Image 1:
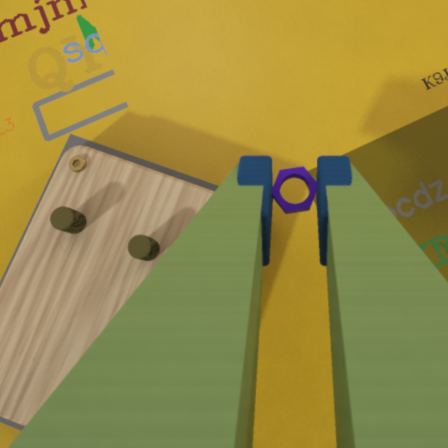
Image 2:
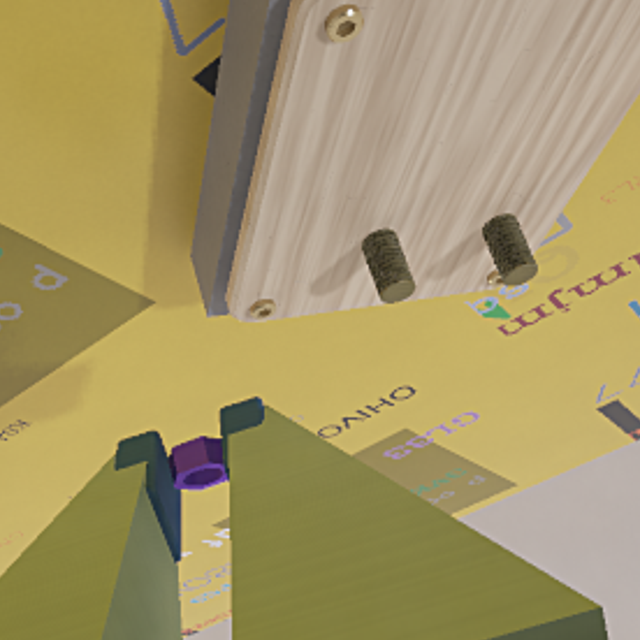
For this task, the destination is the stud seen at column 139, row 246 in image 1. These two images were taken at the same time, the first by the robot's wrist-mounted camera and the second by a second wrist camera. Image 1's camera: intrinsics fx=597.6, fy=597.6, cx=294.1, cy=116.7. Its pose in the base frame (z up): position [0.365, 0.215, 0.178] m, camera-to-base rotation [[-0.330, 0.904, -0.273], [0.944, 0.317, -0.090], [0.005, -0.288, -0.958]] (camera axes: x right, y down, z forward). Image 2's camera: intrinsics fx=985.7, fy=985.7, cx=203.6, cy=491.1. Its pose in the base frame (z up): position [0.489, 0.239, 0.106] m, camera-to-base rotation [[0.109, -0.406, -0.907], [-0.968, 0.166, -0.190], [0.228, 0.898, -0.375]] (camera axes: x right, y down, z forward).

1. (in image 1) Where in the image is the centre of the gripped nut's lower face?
(294, 192)

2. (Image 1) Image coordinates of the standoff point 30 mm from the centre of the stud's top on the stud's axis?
(102, 234)

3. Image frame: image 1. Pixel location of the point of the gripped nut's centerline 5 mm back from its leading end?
(294, 188)

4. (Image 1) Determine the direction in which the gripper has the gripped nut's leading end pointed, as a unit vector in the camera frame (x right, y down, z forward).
[-0.02, 0.29, 0.96]

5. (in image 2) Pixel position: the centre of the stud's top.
(398, 293)

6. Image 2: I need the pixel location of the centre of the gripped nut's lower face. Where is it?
(197, 449)

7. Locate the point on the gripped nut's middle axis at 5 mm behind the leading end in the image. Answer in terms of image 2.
(203, 476)

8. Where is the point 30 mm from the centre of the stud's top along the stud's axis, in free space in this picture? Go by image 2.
(461, 464)

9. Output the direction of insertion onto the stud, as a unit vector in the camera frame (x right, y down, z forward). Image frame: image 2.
[-0.23, -0.90, 0.38]

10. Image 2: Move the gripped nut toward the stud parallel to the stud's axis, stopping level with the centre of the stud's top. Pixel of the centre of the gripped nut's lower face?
(184, 398)

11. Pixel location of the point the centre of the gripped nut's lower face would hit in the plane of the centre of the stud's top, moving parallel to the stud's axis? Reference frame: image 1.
(294, 198)

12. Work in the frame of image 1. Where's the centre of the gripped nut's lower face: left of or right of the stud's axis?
Right

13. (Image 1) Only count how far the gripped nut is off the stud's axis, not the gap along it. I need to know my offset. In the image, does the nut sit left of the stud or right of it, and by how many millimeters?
Right of it, 38.0 mm

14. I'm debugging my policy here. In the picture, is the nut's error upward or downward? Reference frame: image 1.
Upward

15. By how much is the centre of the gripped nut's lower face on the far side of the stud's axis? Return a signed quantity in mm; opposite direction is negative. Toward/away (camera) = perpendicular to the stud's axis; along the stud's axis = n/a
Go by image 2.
+11.6

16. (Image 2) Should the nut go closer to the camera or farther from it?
Closer

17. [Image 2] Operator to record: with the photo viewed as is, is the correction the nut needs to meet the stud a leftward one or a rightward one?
Rightward

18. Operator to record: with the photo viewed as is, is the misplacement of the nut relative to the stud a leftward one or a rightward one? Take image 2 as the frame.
Leftward
